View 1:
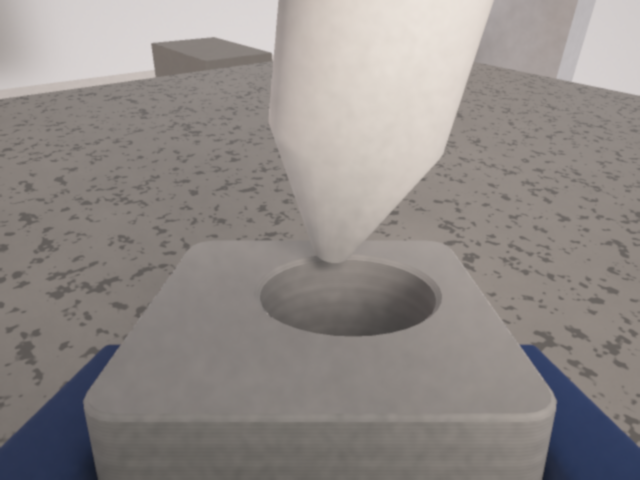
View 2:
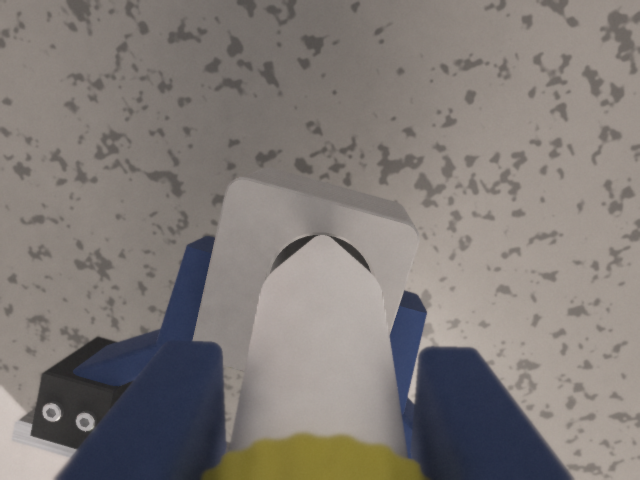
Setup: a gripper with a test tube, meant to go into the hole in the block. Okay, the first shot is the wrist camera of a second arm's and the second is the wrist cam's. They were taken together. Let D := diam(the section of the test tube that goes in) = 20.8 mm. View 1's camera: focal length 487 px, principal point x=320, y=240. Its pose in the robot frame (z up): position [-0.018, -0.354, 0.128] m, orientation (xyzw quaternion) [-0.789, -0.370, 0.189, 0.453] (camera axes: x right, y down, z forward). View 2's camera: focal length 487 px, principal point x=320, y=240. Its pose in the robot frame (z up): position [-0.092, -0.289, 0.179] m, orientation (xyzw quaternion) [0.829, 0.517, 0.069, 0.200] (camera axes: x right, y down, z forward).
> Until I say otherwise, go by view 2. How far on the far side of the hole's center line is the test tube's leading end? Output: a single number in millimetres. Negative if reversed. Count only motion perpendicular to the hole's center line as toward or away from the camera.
-8.8
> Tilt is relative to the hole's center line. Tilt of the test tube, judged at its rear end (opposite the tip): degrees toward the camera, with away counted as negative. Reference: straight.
-18°
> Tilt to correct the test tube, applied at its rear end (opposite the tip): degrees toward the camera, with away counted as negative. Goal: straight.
18°
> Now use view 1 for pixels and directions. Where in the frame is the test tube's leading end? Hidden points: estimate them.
x=331, y=250
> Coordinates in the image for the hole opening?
x=347, y=288
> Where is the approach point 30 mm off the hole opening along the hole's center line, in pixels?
x=352, y=25
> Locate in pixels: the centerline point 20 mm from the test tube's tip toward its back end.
x=359, y=117
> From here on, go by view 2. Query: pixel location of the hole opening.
x=320, y=286
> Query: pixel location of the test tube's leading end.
x=322, y=246
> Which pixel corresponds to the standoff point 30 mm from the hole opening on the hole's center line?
x=303, y=349
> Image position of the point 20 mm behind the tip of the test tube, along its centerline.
x=321, y=311
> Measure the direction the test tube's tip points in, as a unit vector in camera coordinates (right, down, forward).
[0.02, -0.52, 0.85]
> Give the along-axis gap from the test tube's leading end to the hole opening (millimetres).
1.5
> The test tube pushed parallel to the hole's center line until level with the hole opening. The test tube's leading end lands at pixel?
x=323, y=244
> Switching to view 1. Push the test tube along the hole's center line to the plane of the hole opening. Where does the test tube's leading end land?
x=331, y=261
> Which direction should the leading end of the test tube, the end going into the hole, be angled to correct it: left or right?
right
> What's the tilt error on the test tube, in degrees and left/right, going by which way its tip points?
9° left
